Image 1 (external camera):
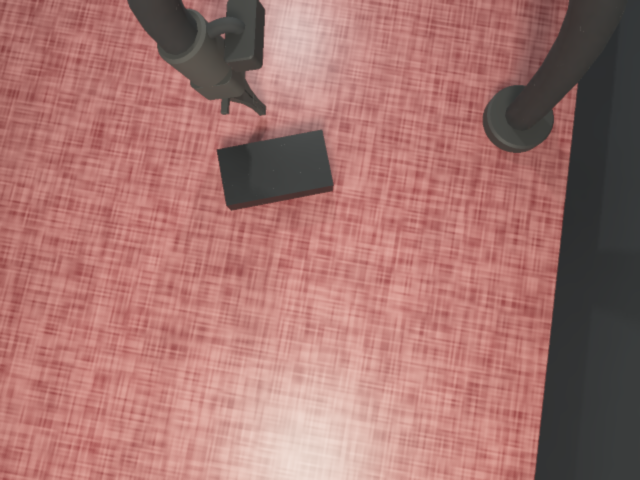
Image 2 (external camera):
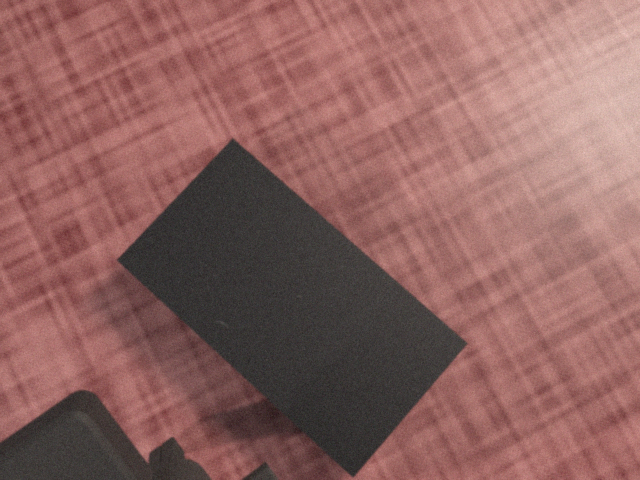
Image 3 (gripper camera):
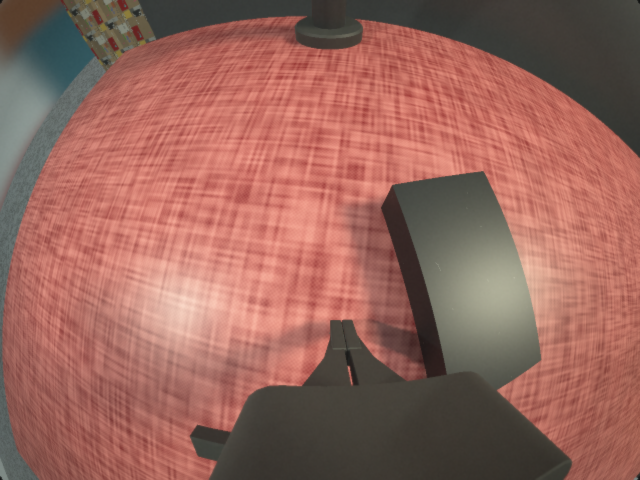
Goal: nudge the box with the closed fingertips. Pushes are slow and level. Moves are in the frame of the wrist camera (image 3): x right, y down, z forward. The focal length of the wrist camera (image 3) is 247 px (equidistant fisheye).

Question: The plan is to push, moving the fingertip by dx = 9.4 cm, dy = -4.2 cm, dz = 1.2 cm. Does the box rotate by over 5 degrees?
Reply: Yes

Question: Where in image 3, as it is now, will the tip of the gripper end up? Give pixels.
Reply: [473, 251]

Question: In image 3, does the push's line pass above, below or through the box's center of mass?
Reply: Above it

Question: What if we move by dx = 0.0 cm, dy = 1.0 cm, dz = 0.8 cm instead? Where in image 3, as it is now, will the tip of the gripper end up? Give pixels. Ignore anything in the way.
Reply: [339, 337]
